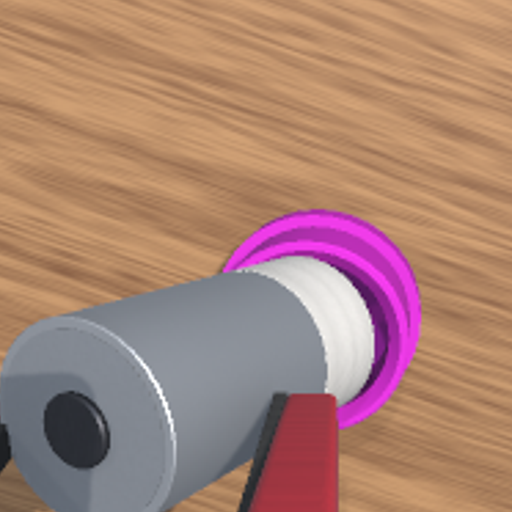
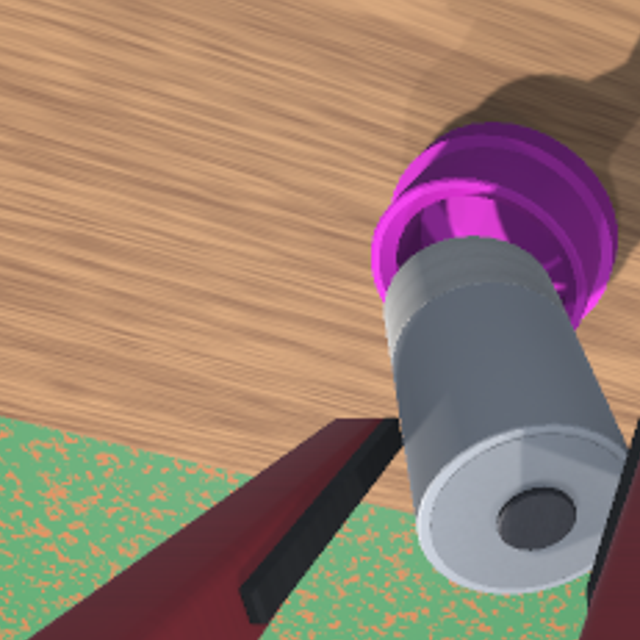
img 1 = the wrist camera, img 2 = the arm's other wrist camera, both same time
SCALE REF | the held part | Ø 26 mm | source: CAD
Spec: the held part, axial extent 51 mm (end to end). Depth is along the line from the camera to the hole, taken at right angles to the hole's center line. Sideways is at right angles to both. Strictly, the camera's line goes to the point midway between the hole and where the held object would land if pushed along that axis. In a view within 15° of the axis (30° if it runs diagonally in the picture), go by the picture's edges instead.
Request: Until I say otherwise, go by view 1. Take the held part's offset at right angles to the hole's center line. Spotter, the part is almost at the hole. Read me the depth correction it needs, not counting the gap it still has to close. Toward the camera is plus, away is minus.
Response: -2.4 mm
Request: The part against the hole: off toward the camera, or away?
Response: toward the camera
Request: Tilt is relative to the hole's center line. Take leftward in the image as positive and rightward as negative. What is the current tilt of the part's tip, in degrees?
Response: -23°
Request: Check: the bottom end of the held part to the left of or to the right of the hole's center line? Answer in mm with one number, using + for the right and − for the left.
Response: -1.1
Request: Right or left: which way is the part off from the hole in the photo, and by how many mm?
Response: Left, 1.1 mm
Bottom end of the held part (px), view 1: [304, 335]
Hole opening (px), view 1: [308, 341]
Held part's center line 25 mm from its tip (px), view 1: [212, 373]
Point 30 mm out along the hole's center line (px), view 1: [283, 404]
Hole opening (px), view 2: [479, 281]
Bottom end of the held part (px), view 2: [473, 311]
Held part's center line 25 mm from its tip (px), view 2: [500, 398]
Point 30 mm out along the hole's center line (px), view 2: [416, 383]
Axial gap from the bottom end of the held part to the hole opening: 5.1 mm
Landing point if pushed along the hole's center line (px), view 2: [482, 296]
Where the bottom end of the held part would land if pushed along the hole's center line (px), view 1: [307, 326]
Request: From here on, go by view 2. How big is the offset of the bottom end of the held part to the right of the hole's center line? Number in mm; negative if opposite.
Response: +1.6
